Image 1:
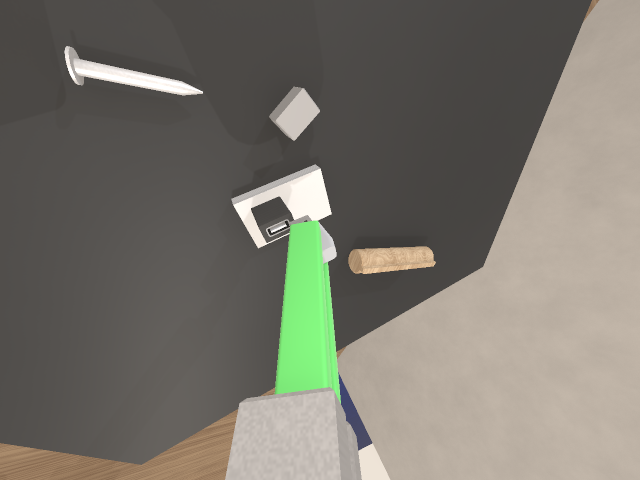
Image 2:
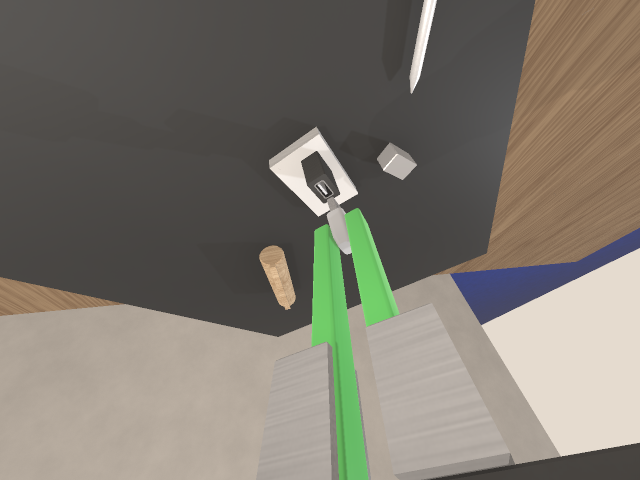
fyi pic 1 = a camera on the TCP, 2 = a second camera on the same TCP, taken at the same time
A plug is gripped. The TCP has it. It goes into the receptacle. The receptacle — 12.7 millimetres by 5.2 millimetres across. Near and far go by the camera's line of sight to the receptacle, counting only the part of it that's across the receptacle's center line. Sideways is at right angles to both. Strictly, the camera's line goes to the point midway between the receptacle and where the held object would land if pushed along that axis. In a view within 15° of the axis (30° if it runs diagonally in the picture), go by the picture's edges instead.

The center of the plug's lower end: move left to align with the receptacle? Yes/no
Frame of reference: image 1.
Yes

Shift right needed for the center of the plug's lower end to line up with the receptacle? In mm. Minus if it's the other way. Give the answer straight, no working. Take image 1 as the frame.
-12.2

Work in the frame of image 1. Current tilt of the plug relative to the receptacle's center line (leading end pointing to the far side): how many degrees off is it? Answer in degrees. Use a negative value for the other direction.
0

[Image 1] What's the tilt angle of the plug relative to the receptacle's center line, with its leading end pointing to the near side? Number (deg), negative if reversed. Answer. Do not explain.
0

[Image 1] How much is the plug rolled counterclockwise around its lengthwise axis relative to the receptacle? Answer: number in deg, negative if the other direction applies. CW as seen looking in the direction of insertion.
-2
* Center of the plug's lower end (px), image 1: x=299, y=221
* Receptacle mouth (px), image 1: x=278, y=228
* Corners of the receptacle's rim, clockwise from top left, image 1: x=266, y=229, x=287, y=220, x=290, y=226, x=270, y=236
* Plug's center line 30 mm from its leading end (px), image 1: x=319, y=250
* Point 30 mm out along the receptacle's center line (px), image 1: x=295, y=259
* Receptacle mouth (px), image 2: x=324, y=189
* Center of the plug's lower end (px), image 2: x=333, y=203
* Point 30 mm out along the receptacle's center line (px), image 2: x=336, y=226
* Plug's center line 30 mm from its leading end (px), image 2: x=346, y=240
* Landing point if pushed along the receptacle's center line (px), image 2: x=333, y=201
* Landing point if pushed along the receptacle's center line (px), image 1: x=298, y=220

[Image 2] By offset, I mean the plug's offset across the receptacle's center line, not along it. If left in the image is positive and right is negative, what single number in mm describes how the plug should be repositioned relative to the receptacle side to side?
+2.9 mm

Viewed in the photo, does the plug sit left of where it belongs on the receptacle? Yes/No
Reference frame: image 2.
No
